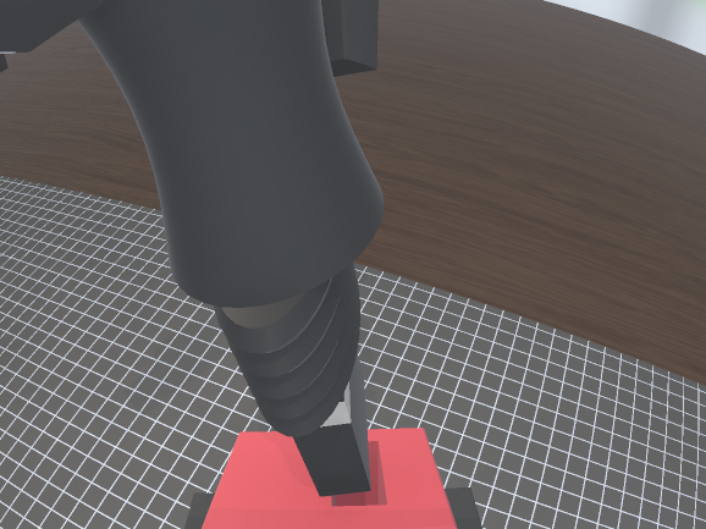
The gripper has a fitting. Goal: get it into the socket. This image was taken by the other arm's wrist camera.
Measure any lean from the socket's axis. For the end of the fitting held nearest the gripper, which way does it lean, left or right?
left
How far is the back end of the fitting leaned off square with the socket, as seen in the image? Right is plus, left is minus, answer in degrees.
-9°
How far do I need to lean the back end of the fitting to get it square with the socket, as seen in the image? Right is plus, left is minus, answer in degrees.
9°
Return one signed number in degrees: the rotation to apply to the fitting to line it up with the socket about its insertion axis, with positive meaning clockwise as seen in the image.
-2
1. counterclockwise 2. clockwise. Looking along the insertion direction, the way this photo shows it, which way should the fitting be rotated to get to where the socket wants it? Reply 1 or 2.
1
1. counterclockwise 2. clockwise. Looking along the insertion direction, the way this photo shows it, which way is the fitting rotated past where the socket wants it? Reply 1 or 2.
2
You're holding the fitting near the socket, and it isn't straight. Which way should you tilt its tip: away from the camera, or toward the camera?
toward
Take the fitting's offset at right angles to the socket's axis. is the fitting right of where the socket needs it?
no
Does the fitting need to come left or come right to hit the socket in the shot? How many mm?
Right, 2 mm
